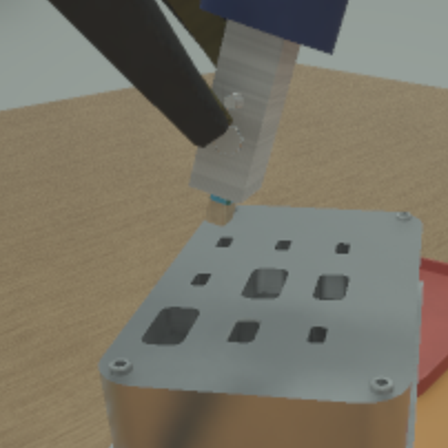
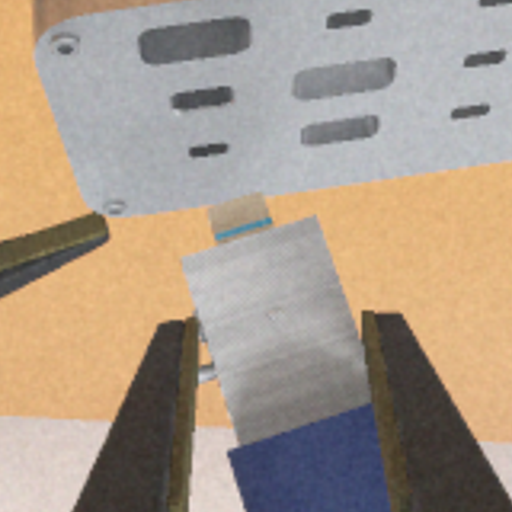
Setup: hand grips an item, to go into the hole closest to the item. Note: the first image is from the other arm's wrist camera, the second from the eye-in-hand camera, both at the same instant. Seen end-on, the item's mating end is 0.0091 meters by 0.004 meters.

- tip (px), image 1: [218, 220]
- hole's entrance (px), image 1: [243, 330]
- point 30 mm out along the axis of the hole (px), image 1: [235, 188]
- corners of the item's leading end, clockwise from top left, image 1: [204, 220], [214, 213], [232, 219], [223, 227]
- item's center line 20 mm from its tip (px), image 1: [245, 116]
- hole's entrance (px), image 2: [202, 100]
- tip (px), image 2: [234, 201]
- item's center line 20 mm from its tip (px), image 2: [275, 326]
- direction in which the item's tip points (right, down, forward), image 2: [-0.31, -0.92, 0.23]
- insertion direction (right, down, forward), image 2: [-0.14, -0.85, 0.51]
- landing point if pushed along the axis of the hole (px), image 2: [214, 83]
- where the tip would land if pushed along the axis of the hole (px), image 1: [226, 323]

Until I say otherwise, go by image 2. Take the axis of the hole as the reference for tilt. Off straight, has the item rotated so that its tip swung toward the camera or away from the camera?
Toward the camera

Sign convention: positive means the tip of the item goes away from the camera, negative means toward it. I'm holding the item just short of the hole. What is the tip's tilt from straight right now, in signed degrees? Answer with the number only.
-17

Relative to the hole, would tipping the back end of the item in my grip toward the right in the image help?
No

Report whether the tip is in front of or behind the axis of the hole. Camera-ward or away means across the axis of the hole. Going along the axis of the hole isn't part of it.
in front

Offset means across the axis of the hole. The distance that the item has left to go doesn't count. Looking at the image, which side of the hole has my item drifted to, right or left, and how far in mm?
Right, 2.4 mm

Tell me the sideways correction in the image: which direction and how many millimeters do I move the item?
Left, 2.4 mm

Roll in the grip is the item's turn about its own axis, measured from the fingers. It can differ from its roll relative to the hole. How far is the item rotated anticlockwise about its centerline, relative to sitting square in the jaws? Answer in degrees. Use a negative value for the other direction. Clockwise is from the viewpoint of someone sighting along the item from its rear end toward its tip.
-4

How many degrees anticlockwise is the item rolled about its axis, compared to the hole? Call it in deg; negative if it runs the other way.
0
